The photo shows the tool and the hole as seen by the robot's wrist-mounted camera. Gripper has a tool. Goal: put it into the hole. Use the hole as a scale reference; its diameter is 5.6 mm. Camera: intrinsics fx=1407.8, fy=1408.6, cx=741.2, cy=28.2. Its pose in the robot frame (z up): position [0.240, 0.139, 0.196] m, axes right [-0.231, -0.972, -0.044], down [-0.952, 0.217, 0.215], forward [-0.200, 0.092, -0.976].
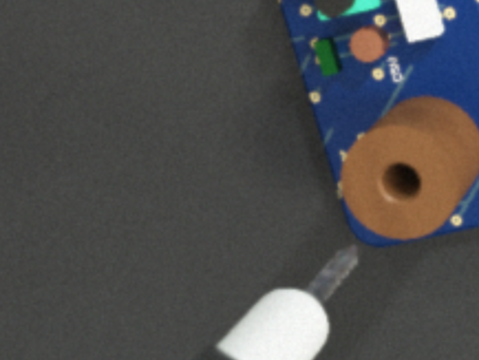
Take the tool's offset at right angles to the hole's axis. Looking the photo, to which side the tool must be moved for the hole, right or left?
Left

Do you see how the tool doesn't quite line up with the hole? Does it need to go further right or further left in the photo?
It needs to go further left.

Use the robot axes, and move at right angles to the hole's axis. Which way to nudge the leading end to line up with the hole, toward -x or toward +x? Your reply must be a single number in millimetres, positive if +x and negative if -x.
0.8

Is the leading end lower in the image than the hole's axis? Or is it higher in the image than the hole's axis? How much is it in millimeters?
0.5 mm lower

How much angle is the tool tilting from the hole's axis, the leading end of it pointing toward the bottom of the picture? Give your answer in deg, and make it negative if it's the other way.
0

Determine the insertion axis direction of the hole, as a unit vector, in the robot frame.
[0.00, 0.00, -1.00]

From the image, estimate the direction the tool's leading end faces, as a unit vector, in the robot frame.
[0.00, -0.01, -1.00]
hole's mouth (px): [399, 182]
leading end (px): [356, 246]
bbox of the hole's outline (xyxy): [380, 164, 418, 201]
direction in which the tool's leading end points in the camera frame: [0.05, -0.22, 0.97]
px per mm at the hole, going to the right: 6.7
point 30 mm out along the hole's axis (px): [333, 259]
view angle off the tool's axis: 28 degrees
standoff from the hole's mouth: 24.4 mm
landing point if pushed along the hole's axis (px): [408, 186]
